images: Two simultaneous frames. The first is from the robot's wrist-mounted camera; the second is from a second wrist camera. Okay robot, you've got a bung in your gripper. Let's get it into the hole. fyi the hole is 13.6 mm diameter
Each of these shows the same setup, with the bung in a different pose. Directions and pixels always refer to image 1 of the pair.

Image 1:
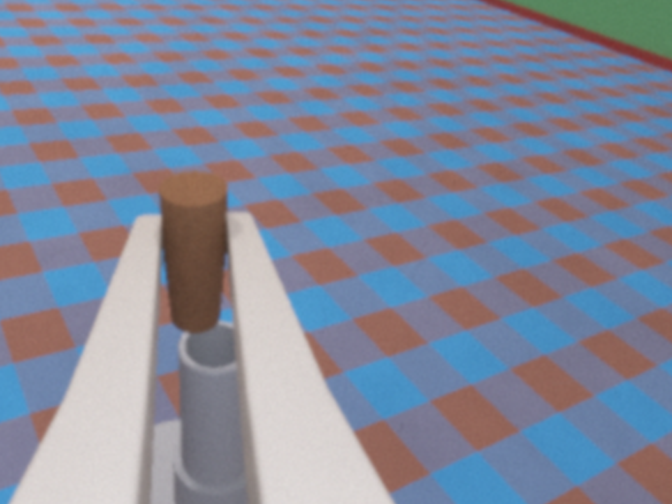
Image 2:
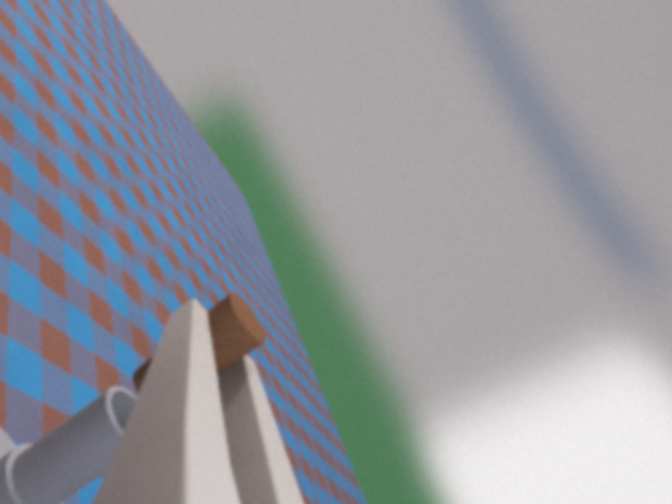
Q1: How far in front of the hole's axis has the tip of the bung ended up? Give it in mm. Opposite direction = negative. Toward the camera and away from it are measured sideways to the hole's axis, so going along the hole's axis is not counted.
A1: 2
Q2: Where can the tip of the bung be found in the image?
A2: (195, 316)

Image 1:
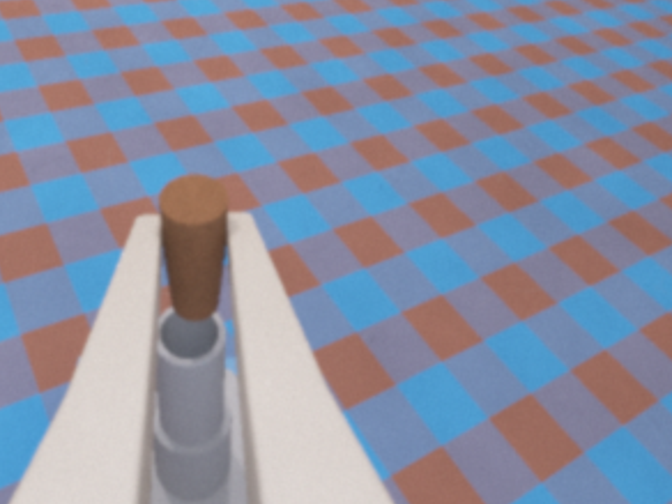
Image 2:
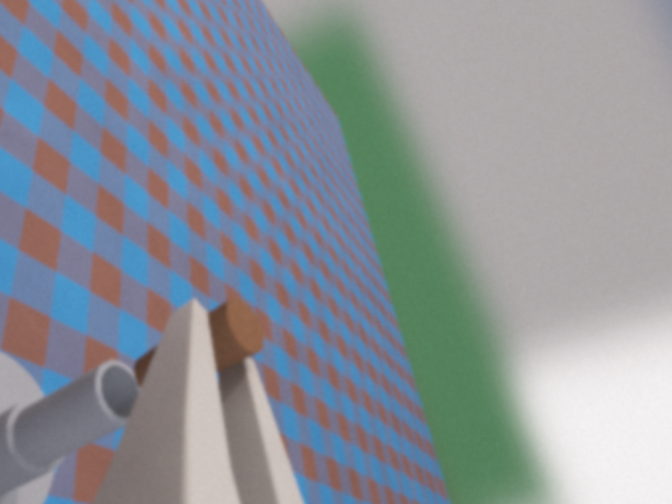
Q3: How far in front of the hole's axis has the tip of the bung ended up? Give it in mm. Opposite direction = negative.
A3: -2
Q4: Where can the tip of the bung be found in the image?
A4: (195, 300)

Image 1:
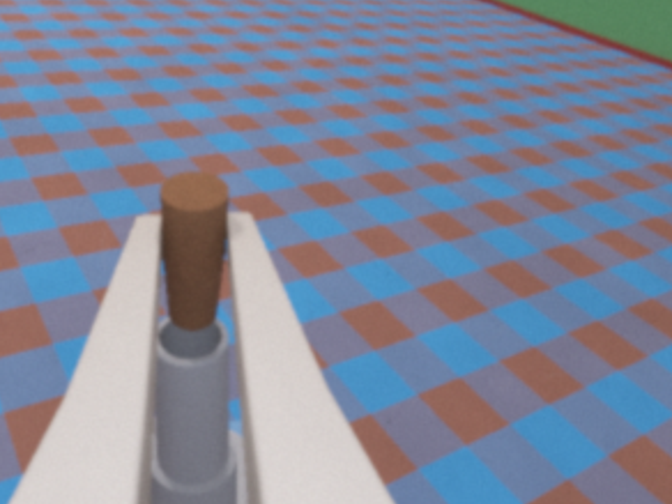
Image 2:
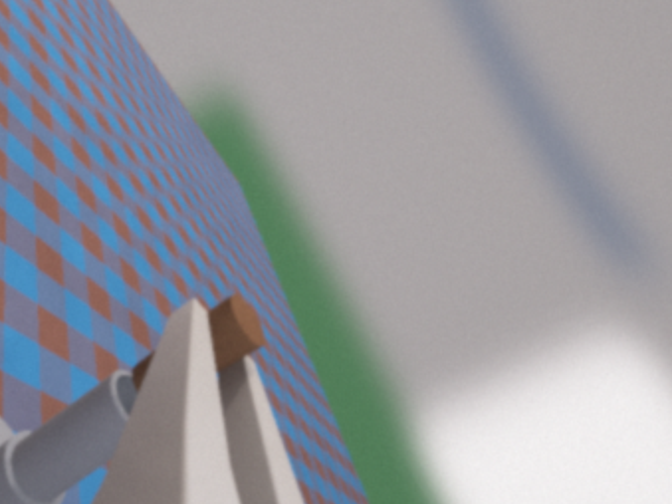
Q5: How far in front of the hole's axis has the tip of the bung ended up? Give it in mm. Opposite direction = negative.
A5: -5
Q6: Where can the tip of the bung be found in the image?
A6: (192, 312)

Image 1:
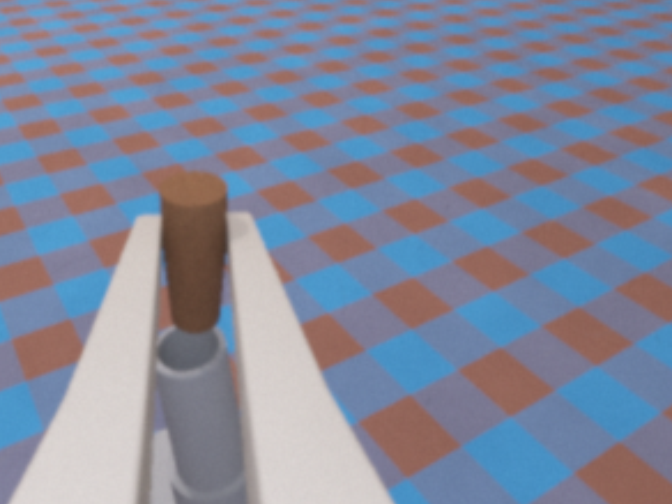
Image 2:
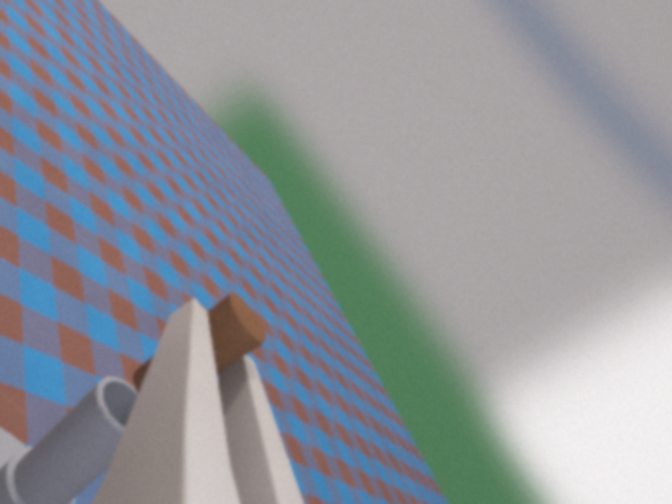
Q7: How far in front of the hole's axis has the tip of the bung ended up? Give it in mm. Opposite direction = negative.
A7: -3
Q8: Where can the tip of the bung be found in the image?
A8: (195, 316)

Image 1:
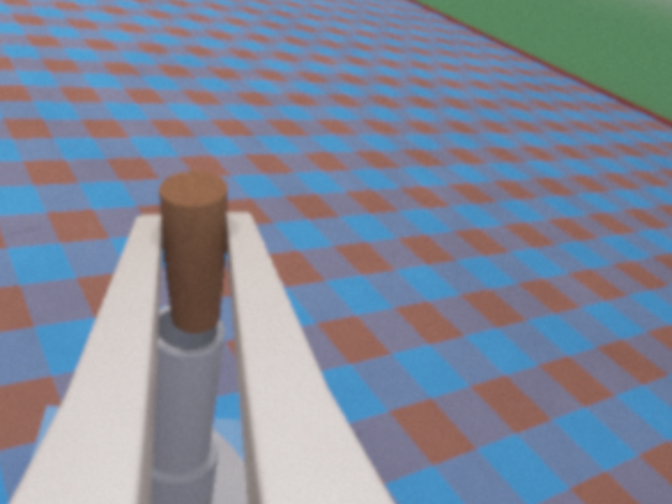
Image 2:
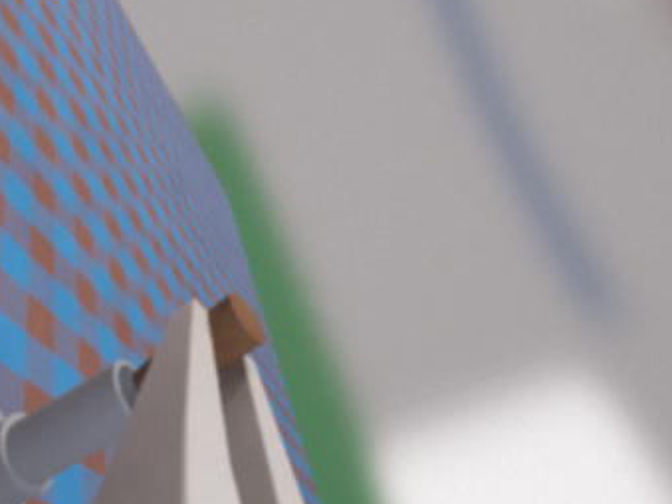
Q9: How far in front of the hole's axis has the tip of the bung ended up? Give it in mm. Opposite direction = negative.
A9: -1
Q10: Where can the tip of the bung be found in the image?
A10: (195, 316)

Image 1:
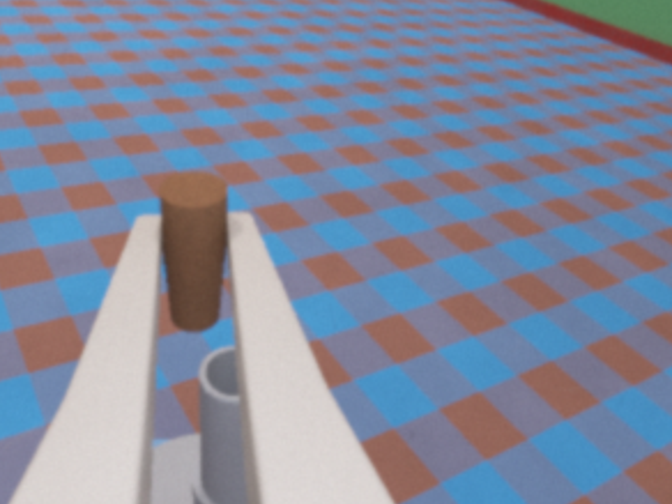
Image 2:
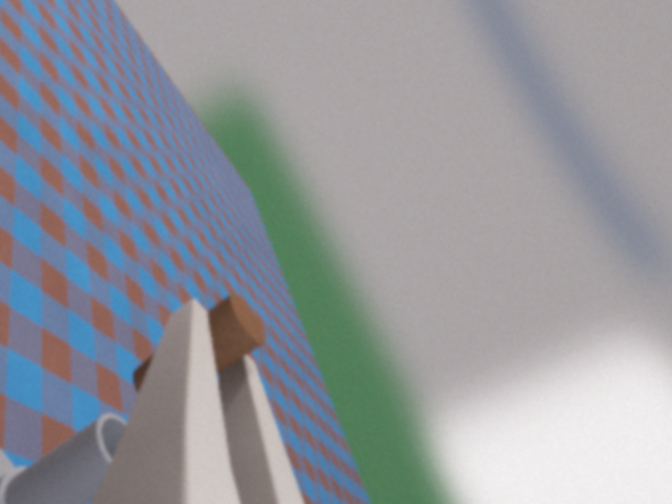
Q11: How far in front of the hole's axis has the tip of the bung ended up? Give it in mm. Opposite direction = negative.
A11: 1
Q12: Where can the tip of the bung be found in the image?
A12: (195, 314)
